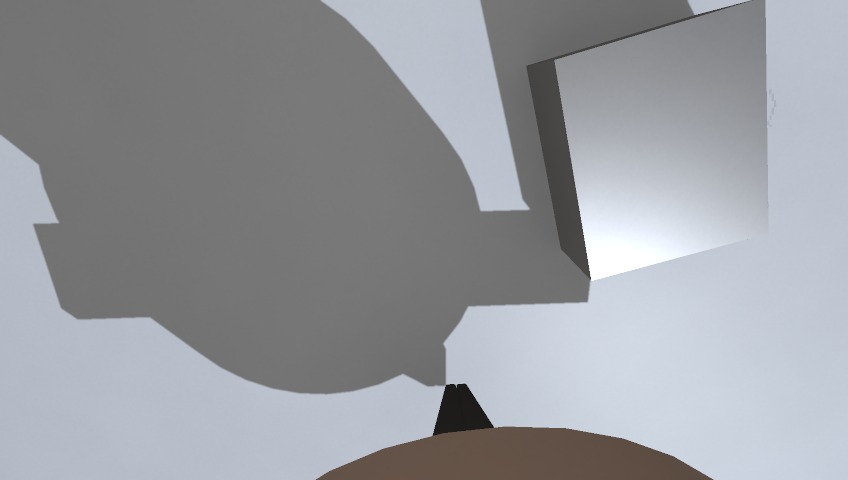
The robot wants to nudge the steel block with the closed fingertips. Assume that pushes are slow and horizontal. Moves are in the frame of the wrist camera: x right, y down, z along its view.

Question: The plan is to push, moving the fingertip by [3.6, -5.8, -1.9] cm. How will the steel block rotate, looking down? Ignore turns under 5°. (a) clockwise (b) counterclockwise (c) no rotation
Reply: b
